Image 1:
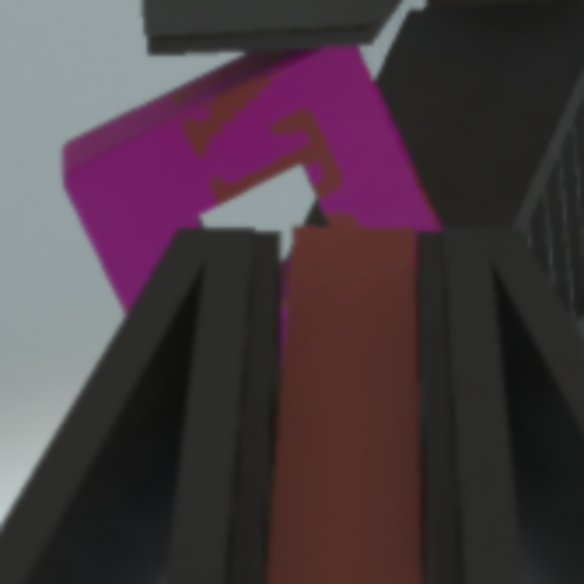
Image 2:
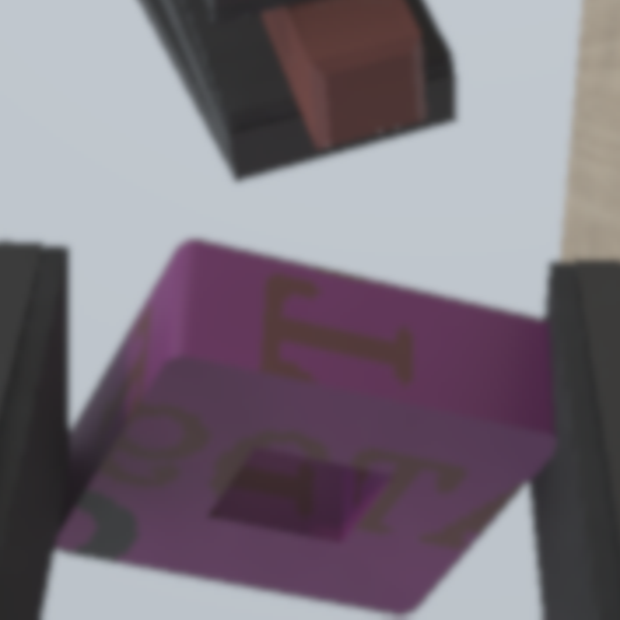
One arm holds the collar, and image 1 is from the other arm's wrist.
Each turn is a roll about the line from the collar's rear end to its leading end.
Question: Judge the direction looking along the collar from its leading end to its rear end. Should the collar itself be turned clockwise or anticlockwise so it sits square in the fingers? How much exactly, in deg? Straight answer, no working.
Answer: clockwise, 19°

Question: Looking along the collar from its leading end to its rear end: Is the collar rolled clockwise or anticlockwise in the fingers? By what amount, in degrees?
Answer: anticlockwise, 19°

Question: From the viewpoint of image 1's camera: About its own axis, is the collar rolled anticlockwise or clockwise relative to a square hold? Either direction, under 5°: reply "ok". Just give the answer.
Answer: anticlockwise
